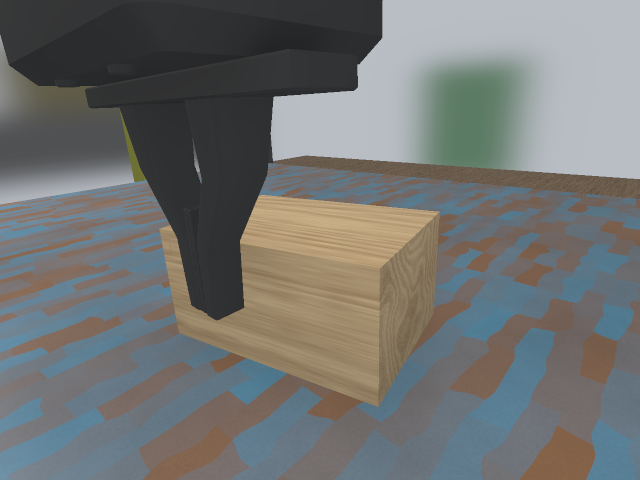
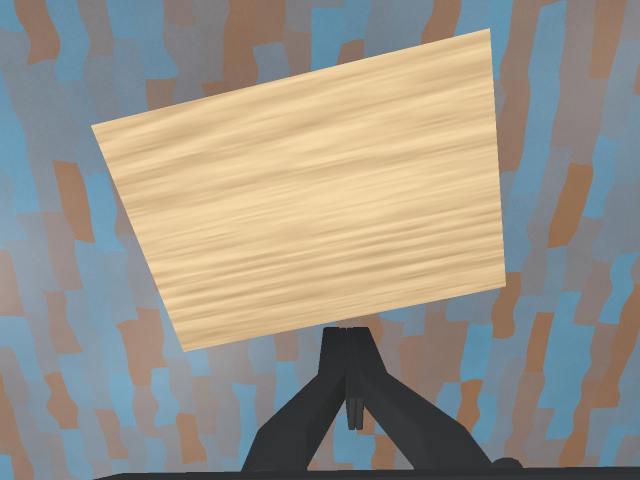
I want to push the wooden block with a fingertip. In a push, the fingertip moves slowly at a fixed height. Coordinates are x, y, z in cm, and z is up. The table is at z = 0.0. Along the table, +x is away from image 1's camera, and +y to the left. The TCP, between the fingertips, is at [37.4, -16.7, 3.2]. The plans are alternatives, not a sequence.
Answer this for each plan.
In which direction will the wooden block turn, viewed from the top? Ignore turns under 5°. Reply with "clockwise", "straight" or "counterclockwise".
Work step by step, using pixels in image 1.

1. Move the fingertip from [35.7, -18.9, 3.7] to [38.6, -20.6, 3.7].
Center of mass: [305, 274]
Path: [283, 318] to [345, 269]
Looking along the push, its line passes 2.7 cm right of the center of mass.
Pushing on the right turns it counterclockwise.
Answer: counterclockwise

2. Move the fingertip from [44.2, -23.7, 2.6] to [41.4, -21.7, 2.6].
Center of mass: [305, 274]
Path: [404, 241] to [368, 265]
Looking along the push, its line passes 2.1 cm left of the center of mass.
Pushing on the left turns it clockwise.
Answer: clockwise

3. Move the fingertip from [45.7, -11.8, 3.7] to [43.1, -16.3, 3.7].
Center of mass: [305, 274]
Path: [161, 219] to [238, 231]
Looking along the push, its line passes 0.1 cm right of the center of mass.
That leaves almost no lever to turn it.
Answer: straight
